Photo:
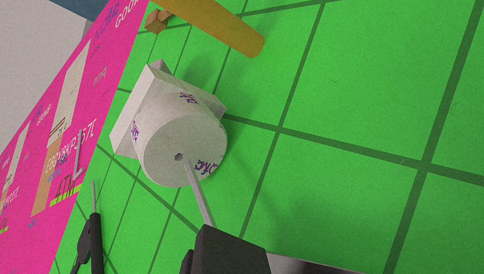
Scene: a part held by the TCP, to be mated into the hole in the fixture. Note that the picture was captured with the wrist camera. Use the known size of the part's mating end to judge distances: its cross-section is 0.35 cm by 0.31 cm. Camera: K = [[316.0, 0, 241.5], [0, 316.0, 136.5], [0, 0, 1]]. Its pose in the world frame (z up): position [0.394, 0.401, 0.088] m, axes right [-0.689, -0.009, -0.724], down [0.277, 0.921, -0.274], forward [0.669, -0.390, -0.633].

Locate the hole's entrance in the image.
(179, 157)

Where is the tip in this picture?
(187, 162)

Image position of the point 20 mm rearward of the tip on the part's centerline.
(200, 196)

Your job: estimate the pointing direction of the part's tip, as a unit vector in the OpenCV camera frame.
[-0.36, -0.56, 0.75]

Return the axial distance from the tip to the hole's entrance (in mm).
3.1

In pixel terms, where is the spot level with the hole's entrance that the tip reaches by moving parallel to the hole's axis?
(185, 158)

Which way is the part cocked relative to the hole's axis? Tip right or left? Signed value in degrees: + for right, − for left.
6

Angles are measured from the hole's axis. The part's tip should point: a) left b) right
a

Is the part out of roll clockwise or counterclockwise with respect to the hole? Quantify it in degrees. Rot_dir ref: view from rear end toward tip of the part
Hard to tell from this view: probably between 22° clockwise and 14° counterclockwise. A closer look or another angle would help.

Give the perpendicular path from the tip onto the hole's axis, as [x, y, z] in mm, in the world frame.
[0.1, 0.1, 2.8]

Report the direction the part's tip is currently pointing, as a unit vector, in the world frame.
[0.59, -0.80, -0.06]

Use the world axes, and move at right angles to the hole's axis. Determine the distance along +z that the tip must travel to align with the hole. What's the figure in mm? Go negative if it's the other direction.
2.8

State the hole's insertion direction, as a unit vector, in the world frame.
[0.66, -0.75, 0.00]

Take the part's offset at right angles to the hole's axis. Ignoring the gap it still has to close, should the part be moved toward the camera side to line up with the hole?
Yes

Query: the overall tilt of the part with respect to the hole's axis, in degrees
6

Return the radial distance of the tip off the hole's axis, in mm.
2.8
